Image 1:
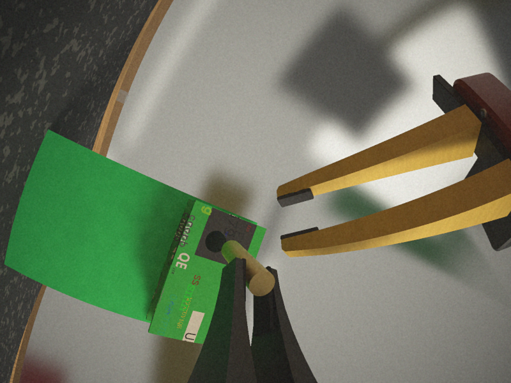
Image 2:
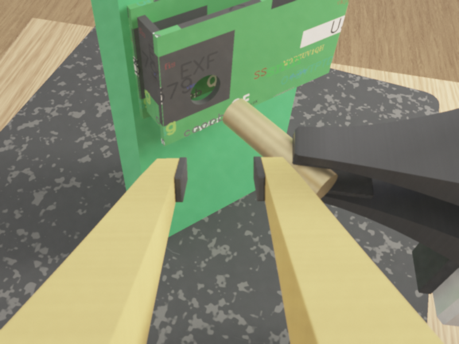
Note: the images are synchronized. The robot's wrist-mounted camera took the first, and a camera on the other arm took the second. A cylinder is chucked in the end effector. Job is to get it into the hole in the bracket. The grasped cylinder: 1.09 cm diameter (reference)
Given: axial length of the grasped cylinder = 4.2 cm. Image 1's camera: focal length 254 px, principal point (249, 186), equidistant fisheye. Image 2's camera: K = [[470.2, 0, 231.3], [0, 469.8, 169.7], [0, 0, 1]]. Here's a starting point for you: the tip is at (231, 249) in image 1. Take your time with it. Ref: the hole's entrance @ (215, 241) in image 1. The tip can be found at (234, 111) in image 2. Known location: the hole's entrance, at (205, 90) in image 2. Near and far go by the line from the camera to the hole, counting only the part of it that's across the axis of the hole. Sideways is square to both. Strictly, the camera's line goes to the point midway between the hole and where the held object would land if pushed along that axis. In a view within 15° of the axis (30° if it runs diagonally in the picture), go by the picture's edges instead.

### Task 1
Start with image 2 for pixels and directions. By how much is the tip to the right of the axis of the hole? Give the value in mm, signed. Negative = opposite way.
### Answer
2.0
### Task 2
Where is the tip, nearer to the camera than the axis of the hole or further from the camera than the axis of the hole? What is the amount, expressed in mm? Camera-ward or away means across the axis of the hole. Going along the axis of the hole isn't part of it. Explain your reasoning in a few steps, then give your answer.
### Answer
Image 2: tip at (234, 111), hole at (205, 90)
Image 1: tip at (231, 249), hole at (215, 241)
Let g be the gap along the axis, d the offset away from image 2's camera, and s the offset to the right in image 2
s ≈ 2.0 mm
In image 2 it looks 12.2 mm out along the axis: 0.78 g + 0.62 d = 12.2
In image 1 it looks 9.3 mm out along the axis: 0.36 g - 0.69 d + 0.62 s = 9.3
Solving: g = 17.6 mm, d = -2.5 mm
=> nearer, 2.5 mm
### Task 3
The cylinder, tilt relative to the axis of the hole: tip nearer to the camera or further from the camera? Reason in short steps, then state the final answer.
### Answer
If it were straight, the cylinder would be seen about 56° from end-on
It's seen about 62° from end-on
Its back end leans 62 - 56 = 6° further from the camera, so its tip points nearer to the camera
=> nearer
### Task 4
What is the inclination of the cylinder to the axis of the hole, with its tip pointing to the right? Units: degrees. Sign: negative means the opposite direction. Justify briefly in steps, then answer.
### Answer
Tip at (234, 111)
30 mm back along its center line: (297, 164)
If it were straight, that would be at (288, 168)
The difference has a component of 9.5 px to the right
At about 3.15 px/mm, that's 9.5 / 3.15 = 3.0 mm
Its back end leans asin(3.0 / 30) = 6° that way, so its tip points to the left
=> -6
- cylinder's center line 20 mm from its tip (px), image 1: (243, 263)
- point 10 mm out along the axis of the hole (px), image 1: (221, 244)
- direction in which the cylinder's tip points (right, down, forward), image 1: [-0.35, -0.09, 0.93]
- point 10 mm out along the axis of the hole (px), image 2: (220, 106)
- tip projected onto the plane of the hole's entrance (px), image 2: (206, 83)
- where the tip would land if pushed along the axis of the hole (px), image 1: (220, 243)
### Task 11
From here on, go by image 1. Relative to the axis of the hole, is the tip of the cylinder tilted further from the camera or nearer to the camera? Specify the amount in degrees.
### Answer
further, 1 deg
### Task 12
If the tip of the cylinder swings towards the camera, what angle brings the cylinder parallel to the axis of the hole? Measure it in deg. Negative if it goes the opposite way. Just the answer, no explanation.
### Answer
1
